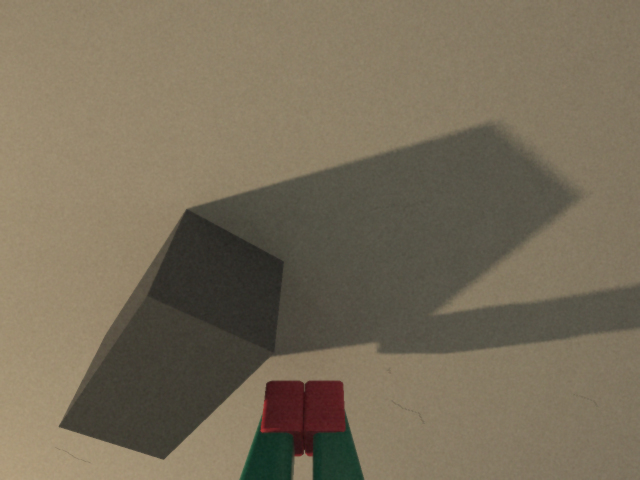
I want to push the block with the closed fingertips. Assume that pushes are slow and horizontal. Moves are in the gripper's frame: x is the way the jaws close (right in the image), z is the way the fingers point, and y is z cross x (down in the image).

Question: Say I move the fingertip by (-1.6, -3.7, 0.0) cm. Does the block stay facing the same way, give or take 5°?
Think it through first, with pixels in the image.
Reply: The push goes from (305, 394) to (229, 301).
In the image, it goes mostly up.
The center of mass is at (174, 341).
The push's line passes right of the center of mass.
Pushing up, right of the center of mass, turns it counterclockwise.
Answer: No
